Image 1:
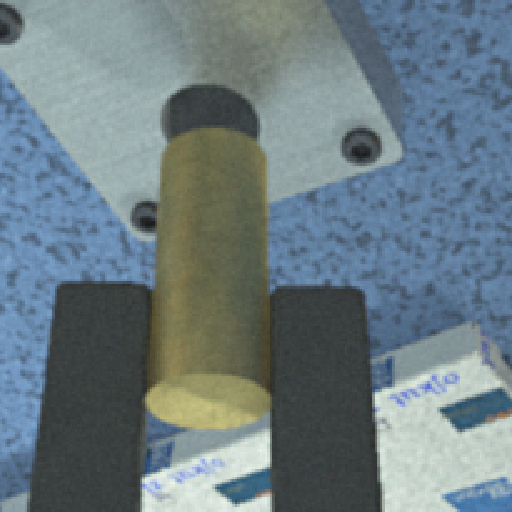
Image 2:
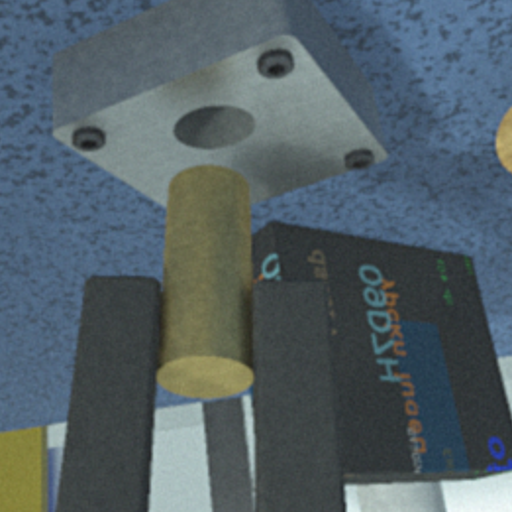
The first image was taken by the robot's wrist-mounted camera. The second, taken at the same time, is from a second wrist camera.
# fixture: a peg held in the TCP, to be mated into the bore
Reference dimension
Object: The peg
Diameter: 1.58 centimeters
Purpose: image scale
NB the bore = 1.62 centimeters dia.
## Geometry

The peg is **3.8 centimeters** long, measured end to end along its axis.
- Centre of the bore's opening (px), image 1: (210, 125)
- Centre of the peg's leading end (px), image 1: (214, 162)
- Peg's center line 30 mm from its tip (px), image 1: (210, 342)
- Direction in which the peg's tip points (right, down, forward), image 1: [0.00, -0.80, 0.60]
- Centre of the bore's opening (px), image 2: (214, 128)
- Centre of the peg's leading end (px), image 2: (209, 191)
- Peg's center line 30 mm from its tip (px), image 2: (206, 331)
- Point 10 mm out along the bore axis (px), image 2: (219, 173)
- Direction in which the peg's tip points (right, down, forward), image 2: [0.00, -0.80, 0.60]
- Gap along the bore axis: 12 mm
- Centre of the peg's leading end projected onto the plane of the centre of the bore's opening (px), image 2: (203, 136)
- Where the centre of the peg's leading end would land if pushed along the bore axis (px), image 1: (224, 112)

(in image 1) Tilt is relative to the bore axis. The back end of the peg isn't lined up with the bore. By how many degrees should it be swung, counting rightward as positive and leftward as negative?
-8°

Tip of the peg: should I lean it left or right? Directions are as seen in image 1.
Right.

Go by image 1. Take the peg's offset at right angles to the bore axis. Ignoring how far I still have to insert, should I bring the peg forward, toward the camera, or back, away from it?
I should bring it back.

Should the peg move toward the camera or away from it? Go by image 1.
away

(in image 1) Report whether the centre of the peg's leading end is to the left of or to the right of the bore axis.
Right

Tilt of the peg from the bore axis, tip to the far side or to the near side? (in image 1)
Near side

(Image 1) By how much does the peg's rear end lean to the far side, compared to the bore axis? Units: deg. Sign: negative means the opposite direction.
10
